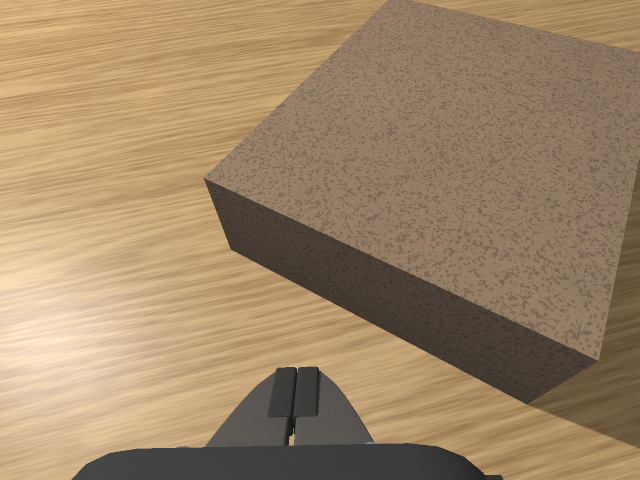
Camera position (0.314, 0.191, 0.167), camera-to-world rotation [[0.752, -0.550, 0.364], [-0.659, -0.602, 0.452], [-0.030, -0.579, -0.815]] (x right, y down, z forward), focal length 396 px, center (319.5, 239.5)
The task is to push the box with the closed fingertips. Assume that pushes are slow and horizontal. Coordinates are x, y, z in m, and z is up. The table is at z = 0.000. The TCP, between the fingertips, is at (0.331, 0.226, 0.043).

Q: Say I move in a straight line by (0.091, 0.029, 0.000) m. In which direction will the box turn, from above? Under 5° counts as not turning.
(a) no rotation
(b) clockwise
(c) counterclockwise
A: a

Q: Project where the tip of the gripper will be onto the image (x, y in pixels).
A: (419, 179)
